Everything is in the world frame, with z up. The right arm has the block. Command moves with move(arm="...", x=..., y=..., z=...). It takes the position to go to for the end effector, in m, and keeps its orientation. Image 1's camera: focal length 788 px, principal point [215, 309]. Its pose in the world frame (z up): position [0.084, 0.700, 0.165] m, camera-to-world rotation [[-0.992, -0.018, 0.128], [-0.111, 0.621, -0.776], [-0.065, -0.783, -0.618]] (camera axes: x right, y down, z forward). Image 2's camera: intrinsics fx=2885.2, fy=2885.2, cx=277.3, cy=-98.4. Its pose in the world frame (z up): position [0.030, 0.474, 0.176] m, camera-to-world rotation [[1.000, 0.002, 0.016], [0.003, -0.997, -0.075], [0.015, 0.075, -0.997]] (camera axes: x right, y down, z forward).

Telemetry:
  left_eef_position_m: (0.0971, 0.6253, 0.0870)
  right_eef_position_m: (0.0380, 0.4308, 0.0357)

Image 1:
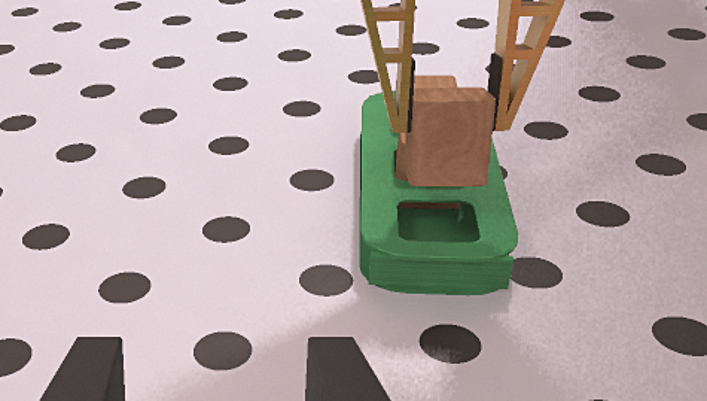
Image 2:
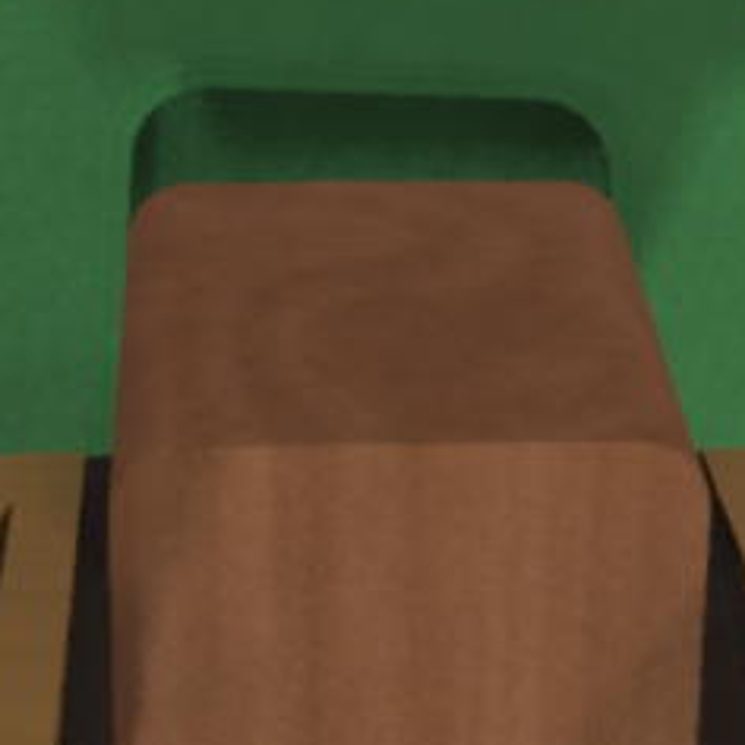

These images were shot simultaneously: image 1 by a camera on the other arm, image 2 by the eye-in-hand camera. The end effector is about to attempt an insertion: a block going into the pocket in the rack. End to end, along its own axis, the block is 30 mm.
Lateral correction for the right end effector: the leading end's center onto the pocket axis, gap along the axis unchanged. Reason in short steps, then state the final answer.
Now at (0.0380, 0.4308, 0.0357)
Move by (0.0003, -0.0001, 0.0000)
x: 0.0380 + 0.0003 = 0.0383
y: 0.4308 - 0.0001 = 0.4307
z: 0.0357 + 0.0000 = 0.0357
So: move(arm="right", x=0.0383, y=0.4307, z=0.0357)
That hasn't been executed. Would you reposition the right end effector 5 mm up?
move(arm="right", x=0.0380, y=0.4308, z=0.0407)
